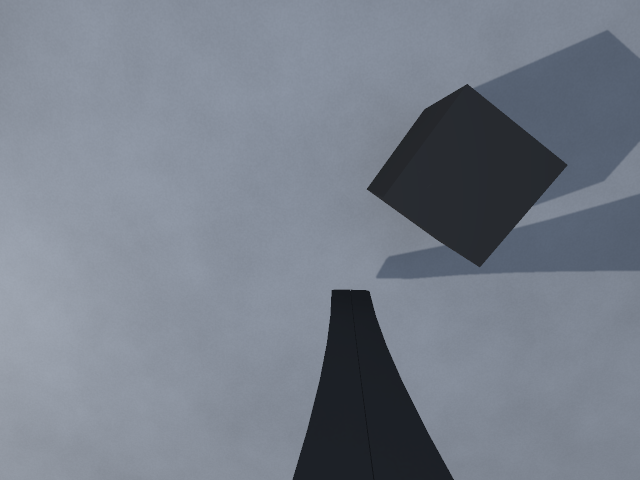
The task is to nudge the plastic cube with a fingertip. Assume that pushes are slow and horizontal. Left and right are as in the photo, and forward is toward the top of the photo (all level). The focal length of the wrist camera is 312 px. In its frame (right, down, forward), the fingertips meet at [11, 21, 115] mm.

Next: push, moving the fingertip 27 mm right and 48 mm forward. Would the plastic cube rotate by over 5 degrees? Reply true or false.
true

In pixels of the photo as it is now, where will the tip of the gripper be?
[434, 161]

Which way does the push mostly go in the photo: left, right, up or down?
up

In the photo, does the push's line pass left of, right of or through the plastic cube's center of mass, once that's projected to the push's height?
Left of it

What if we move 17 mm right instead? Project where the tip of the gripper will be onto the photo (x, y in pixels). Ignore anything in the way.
[396, 296]

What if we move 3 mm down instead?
[348, 291]

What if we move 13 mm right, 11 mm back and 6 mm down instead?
[381, 315]
